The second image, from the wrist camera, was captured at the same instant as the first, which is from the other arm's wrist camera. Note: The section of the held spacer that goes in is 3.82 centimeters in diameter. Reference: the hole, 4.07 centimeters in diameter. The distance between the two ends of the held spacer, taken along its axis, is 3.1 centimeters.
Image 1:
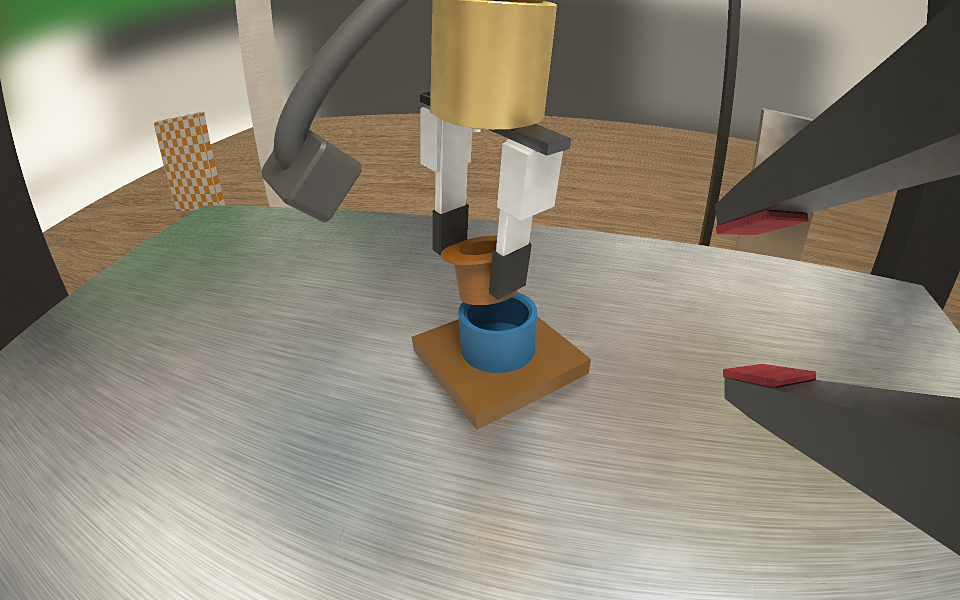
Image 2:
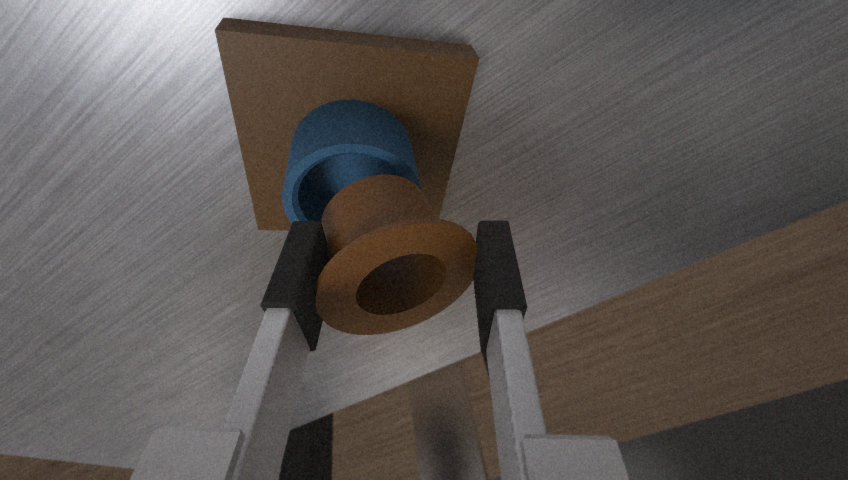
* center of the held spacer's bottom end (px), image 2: (375, 219)
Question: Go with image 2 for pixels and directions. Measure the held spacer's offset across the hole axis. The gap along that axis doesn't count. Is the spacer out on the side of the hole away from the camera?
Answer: No
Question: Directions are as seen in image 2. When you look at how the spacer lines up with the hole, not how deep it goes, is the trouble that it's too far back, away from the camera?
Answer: No
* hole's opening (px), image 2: (354, 204)
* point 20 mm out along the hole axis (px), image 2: (355, 242)
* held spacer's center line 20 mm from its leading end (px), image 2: (392, 260)
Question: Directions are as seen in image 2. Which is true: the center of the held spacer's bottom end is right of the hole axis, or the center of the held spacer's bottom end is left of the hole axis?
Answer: right
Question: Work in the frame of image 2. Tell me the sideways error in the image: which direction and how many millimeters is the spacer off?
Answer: Right, 7 mm
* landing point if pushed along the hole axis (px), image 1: (489, 306)
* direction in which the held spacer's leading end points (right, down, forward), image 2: [-0.33, -0.70, 0.64]
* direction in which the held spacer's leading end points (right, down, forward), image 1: [0.15, 0.91, 0.39]
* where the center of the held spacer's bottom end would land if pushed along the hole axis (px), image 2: (374, 200)
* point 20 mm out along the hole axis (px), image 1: (497, 283)
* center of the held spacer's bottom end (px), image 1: (488, 292)
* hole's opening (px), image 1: (497, 310)
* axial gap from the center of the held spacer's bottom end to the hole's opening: 10 mm
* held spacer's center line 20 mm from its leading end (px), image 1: (484, 263)
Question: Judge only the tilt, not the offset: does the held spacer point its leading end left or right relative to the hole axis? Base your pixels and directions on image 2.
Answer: left
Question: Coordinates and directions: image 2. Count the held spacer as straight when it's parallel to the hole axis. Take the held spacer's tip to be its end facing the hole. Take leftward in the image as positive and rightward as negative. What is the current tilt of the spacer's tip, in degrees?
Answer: 12°
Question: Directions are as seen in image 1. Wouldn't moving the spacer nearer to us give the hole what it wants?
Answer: Yes
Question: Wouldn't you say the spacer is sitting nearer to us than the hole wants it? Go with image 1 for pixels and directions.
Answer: No
